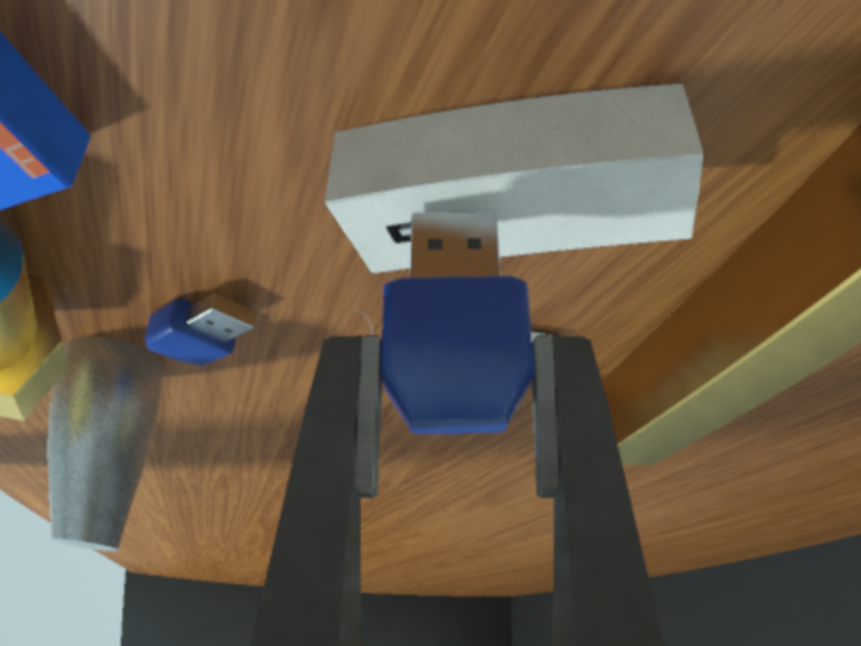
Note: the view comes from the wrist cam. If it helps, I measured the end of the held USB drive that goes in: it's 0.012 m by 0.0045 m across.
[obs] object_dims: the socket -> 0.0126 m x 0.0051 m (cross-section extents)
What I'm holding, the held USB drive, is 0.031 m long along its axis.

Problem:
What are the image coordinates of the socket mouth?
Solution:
(429, 229)

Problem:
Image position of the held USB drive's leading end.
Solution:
(454, 220)

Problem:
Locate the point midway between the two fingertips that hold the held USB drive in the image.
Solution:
(457, 341)

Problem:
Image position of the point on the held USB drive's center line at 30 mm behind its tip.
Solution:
(458, 421)

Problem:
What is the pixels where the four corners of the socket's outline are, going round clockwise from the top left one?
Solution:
(384, 225), (467, 213), (475, 233), (394, 244)

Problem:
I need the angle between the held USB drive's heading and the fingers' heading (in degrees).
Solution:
1 deg

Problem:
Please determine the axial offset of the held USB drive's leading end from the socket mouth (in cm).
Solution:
0.1 cm

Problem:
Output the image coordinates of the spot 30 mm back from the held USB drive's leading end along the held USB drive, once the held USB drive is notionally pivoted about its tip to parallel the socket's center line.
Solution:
(453, 421)

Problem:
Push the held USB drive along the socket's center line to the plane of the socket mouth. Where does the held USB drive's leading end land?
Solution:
(454, 213)

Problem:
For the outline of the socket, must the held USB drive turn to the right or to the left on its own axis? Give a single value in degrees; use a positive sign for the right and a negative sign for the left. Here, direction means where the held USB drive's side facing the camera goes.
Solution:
-13

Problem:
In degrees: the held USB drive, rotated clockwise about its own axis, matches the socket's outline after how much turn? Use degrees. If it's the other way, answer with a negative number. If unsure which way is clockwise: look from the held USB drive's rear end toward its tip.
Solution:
-13

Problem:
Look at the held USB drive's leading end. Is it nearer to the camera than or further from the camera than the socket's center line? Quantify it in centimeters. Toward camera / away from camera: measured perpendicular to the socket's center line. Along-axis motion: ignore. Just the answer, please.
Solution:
nearer, 0.4 cm

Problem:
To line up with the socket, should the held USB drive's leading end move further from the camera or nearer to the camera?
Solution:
further

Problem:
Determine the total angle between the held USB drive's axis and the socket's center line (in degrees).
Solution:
1 deg
